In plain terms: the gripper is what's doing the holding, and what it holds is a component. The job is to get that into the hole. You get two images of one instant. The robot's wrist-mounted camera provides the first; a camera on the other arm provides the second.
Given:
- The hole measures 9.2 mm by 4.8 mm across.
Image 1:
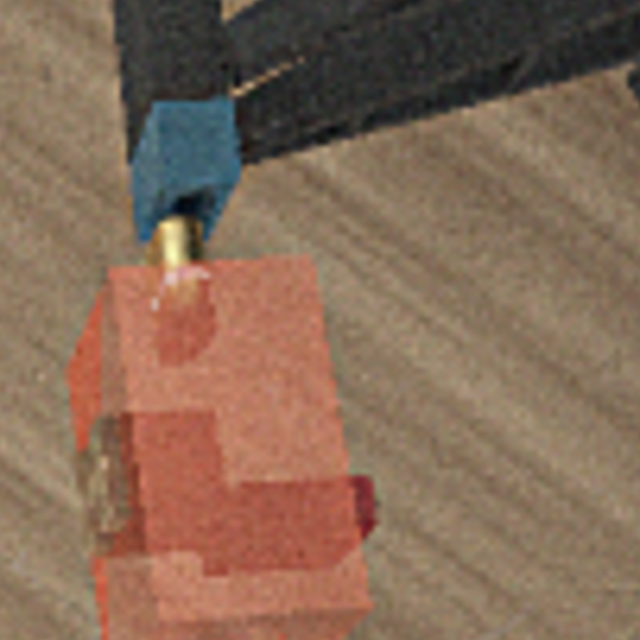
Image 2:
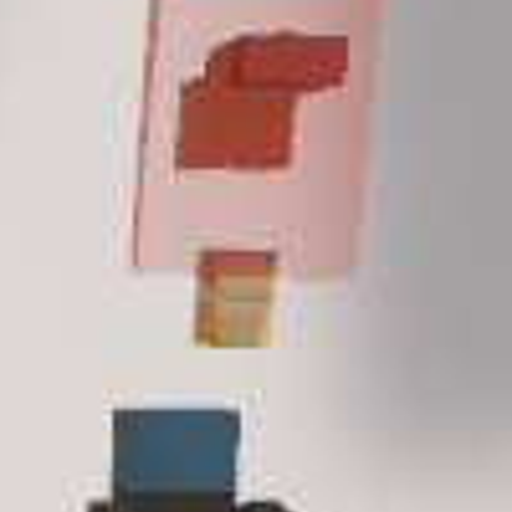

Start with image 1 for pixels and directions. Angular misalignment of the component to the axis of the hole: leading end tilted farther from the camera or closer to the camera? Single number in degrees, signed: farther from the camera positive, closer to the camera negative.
+1
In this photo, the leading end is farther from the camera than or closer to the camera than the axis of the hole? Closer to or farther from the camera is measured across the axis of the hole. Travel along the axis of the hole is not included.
closer
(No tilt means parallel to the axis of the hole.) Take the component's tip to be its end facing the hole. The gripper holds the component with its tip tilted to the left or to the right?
The tip is tilted to the left.
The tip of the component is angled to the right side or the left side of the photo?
It is angled to the left side.
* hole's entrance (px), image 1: (187,214)
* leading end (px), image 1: (171,240)
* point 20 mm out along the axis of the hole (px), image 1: (207,392)
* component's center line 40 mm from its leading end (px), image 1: (228,619)
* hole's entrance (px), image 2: (176,408)
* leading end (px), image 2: (230,346)
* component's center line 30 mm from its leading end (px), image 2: (252,83)
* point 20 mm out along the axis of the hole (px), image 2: (183,232)
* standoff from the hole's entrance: 7.0 mm
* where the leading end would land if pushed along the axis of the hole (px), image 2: (227,405)
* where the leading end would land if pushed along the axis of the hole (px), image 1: (165,177)
